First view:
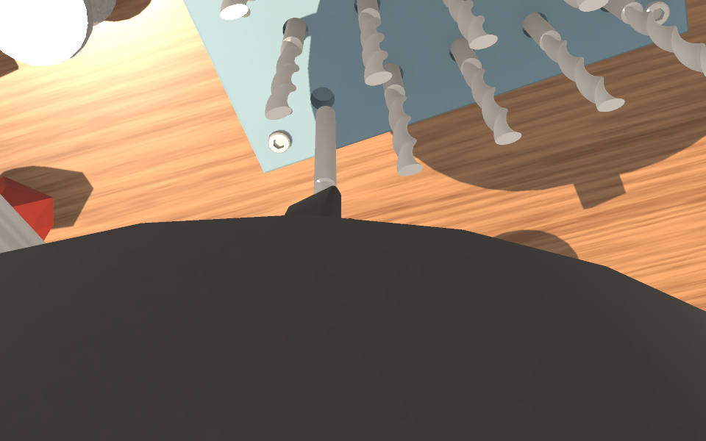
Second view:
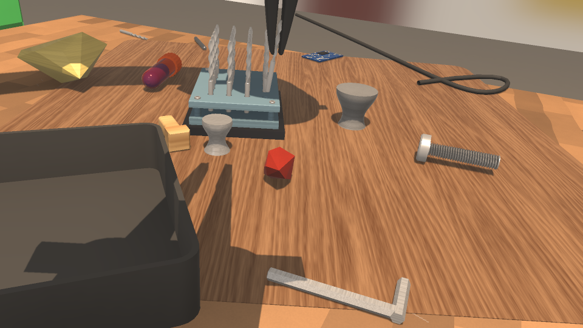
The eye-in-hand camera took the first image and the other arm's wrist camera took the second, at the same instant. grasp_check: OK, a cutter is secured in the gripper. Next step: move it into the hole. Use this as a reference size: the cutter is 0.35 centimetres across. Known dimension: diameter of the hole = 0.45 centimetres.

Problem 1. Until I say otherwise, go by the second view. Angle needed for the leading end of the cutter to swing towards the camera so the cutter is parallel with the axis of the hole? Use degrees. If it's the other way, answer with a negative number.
1.7

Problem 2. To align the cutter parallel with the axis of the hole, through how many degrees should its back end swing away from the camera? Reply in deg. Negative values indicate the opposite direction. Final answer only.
1.7

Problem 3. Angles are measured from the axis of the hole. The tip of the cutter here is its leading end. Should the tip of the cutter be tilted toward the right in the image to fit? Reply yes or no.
yes

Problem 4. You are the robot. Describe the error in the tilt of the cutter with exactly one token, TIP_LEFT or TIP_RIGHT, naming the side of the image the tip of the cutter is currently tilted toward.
TIP_LEFT

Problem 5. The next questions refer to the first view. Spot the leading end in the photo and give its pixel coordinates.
(325, 113)

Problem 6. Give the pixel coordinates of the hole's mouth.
(322, 98)

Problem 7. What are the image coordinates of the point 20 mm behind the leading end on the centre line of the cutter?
(325, 175)

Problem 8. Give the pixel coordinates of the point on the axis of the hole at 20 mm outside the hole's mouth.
(319, 142)

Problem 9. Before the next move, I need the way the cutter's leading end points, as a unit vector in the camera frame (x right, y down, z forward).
[-0.03, -0.62, 0.79]

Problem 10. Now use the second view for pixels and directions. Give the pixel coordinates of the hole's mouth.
(265, 97)

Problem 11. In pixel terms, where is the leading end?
(267, 91)

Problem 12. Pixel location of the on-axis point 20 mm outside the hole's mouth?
(266, 70)

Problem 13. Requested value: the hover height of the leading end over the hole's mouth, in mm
4.4 mm

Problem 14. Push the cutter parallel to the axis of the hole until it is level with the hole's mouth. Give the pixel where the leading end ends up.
(266, 97)

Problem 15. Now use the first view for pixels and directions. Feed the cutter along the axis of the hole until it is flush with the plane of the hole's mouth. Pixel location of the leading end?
(326, 104)
